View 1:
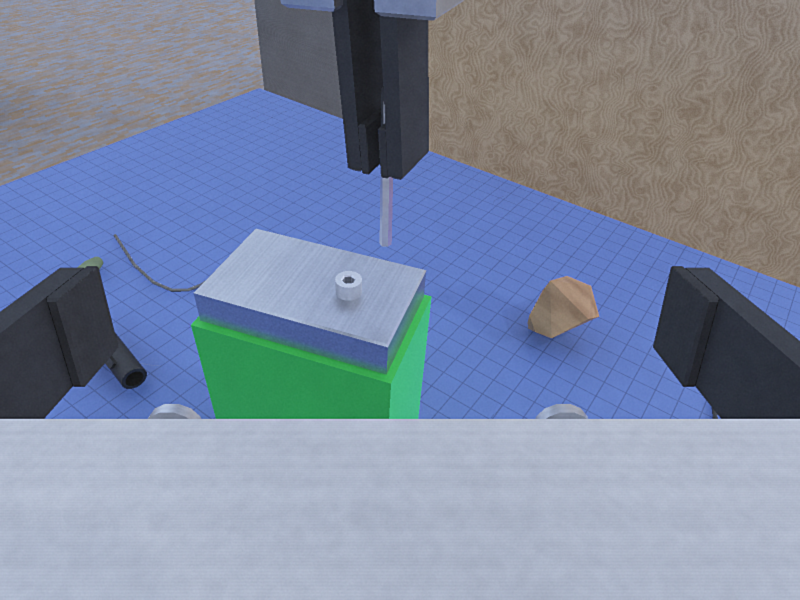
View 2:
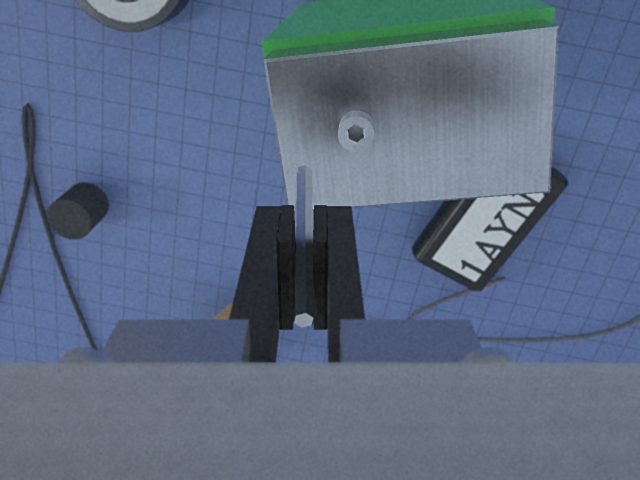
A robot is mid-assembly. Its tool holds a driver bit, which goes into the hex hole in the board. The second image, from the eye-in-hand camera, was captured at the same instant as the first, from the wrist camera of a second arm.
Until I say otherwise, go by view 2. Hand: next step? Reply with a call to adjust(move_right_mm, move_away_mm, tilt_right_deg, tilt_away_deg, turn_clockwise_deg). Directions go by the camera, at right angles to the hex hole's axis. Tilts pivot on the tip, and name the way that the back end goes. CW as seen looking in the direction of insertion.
adjust(9.7, -5.9, -8, -9, -18)
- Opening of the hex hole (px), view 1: (348, 279)
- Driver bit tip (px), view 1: (385, 244)
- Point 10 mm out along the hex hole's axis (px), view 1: (348, 253)
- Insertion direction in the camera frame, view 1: [-0.05, 0.75, 0.66]
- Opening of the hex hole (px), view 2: (355, 134)
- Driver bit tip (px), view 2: (303, 171)
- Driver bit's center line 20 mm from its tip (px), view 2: (303, 226)
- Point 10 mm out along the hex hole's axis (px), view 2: (354, 148)
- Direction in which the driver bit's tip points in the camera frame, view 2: [-0.02, -0.60, 0.80]
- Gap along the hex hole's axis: 14.6 mm
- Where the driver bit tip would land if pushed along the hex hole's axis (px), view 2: (310, 149)
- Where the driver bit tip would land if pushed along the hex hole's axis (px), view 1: (384, 282)
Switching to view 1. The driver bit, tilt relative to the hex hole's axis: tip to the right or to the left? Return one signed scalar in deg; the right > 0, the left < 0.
0.6
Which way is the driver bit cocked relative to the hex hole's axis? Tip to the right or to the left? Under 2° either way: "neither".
neither
